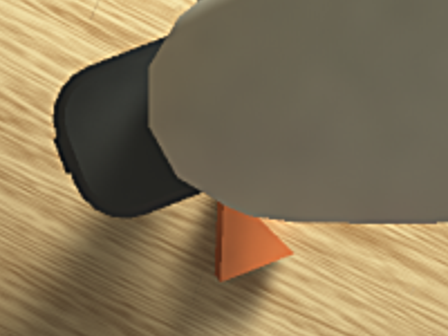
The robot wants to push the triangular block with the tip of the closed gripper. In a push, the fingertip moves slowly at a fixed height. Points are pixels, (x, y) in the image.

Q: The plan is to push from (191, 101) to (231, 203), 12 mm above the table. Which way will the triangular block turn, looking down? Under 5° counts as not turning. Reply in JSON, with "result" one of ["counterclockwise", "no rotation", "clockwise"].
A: {"result": "no rotation"}
